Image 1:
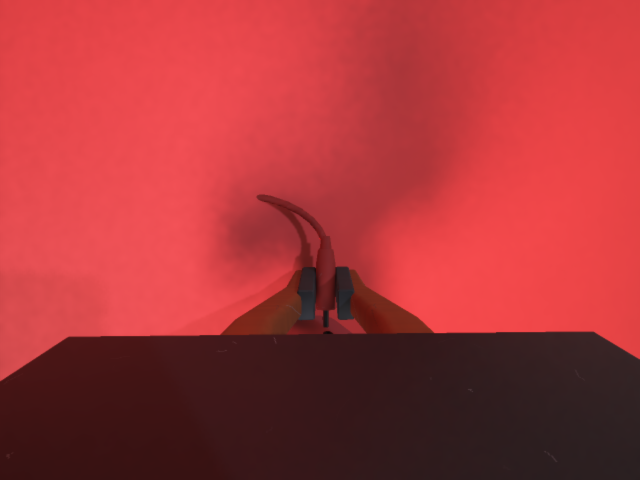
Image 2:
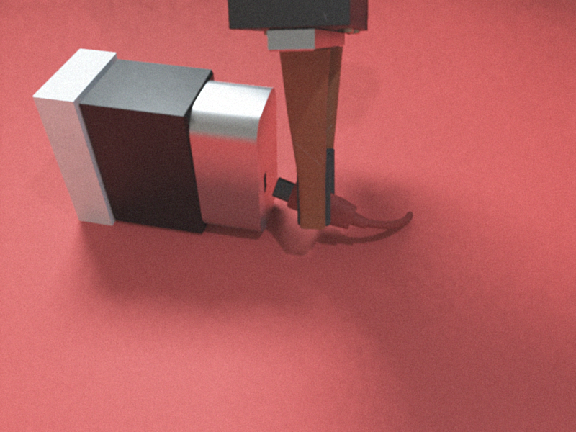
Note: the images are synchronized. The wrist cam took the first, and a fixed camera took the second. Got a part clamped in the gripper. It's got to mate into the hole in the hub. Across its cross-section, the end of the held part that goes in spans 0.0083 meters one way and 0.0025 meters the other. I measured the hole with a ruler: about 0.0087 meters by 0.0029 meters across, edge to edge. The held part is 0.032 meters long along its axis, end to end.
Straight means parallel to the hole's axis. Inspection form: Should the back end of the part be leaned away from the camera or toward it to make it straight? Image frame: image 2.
The back end should be leaned 3.6° toward the camera.

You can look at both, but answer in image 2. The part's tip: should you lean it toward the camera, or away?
away

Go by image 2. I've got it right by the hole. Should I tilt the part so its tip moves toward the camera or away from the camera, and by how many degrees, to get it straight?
Tip away from the camera, 3.6°

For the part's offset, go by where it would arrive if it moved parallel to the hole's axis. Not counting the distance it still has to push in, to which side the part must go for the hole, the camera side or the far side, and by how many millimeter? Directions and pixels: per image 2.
To the camera side, 2 mm.

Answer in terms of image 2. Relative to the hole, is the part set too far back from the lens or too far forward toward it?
Too far back from the lens, 2 mm.

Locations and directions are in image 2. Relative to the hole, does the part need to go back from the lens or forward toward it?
Forward toward the lens, 2 mm.

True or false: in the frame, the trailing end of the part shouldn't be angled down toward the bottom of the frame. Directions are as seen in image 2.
True

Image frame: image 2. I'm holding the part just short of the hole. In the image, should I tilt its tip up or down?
Down

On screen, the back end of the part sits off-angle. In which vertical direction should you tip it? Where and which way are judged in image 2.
Up

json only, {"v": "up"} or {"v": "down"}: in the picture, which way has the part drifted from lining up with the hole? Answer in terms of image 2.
{"v": "down"}

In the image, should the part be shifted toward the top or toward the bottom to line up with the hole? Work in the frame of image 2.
Toward the top

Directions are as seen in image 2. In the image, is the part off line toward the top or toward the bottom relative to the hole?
Toward the bottom
